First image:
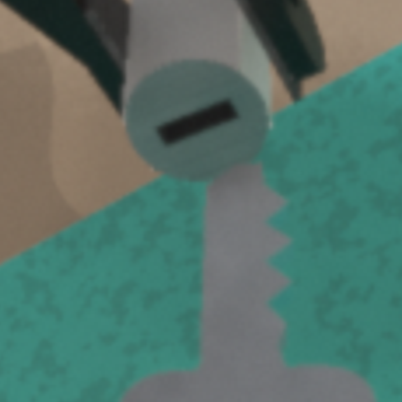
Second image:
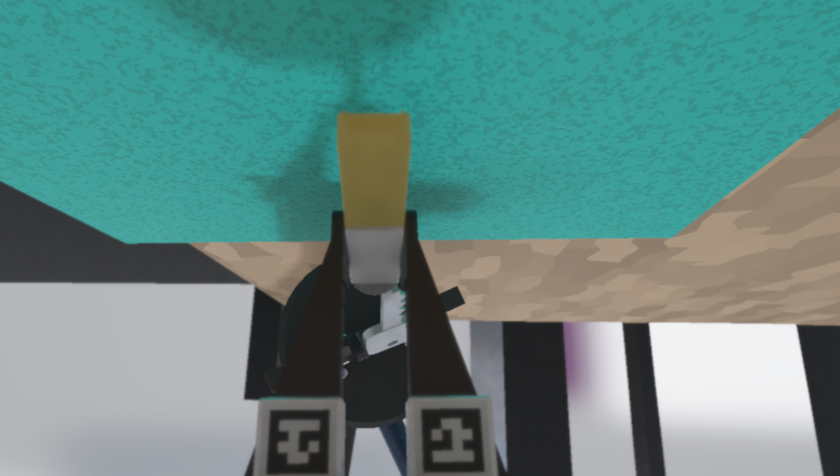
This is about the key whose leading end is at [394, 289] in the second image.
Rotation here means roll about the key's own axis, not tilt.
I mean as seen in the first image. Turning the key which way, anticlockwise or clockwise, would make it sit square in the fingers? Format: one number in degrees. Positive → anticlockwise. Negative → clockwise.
-3

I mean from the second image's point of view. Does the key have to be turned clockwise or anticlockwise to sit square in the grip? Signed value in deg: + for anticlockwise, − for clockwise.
+3
